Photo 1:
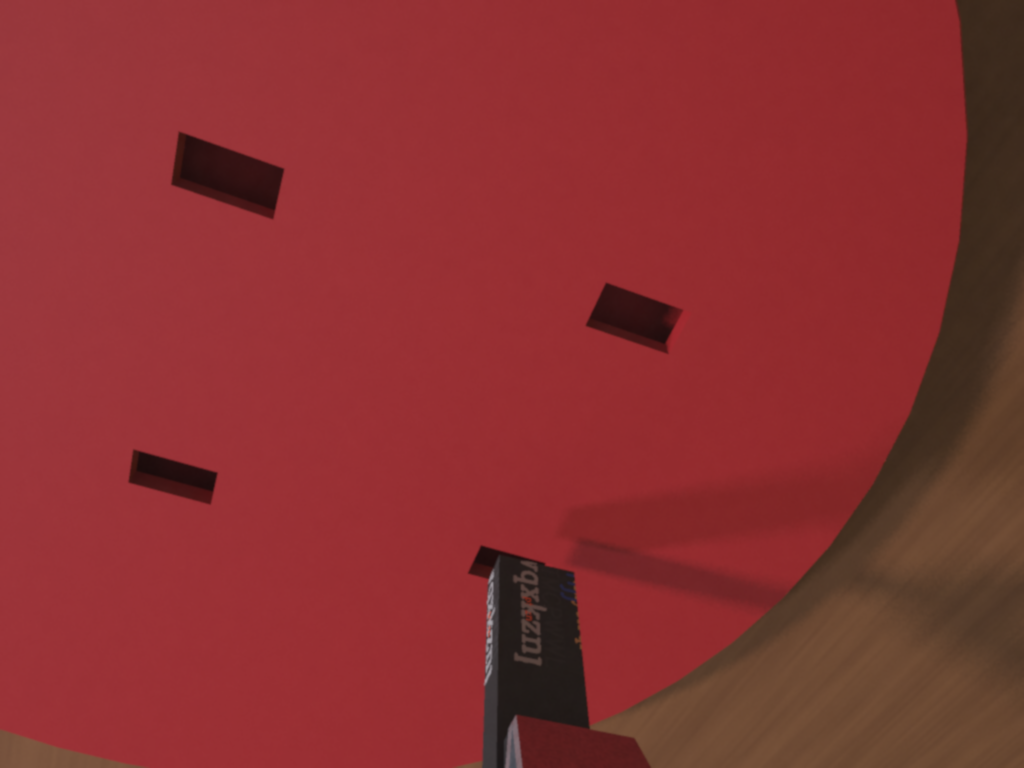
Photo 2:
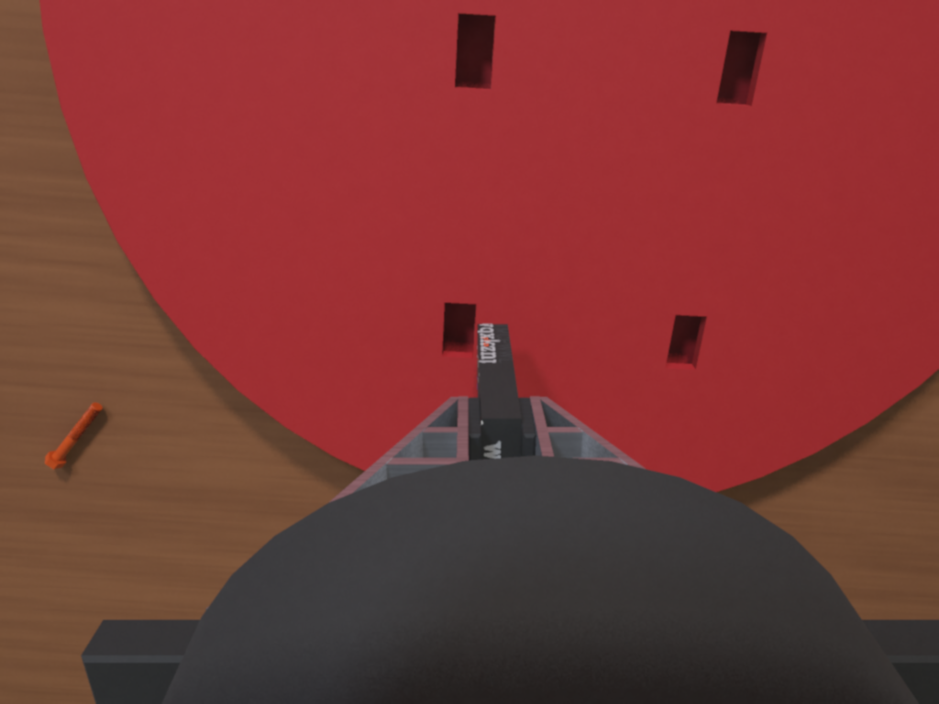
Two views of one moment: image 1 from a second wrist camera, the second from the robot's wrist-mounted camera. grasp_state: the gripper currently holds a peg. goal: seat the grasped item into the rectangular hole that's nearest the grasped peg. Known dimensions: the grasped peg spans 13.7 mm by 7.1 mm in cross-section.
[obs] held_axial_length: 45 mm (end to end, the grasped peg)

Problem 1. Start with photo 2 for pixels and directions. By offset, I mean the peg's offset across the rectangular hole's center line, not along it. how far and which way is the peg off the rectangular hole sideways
7.9 mm right
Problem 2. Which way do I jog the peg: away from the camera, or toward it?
toward
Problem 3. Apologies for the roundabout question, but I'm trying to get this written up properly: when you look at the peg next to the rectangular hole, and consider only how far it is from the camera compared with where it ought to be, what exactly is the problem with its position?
It's too far from the camera
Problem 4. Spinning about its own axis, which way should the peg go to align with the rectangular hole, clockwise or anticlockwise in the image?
It should go clockwise.
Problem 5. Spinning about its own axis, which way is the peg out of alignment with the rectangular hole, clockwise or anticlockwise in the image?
It's out anticlockwise.
